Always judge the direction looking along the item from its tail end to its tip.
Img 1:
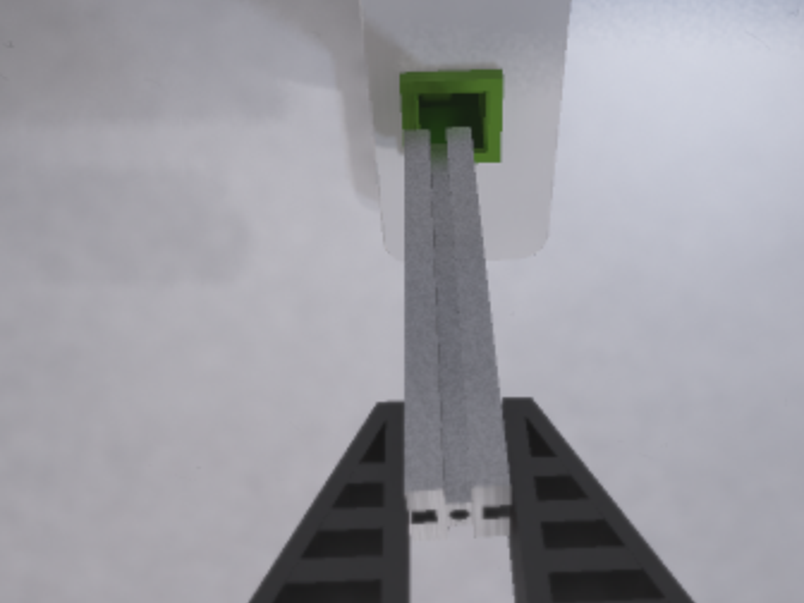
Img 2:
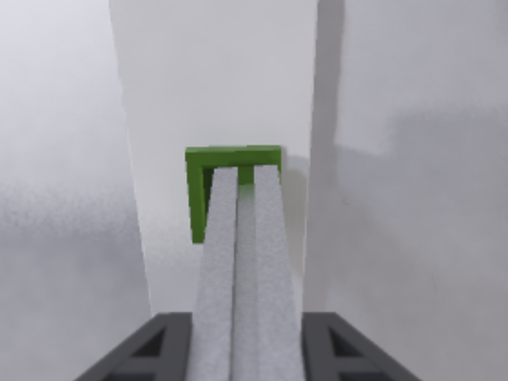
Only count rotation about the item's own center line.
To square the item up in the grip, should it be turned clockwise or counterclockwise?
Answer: Clockwise
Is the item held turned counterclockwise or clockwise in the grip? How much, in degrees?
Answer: Counterclockwise, 3°
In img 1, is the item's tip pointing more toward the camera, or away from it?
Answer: Away
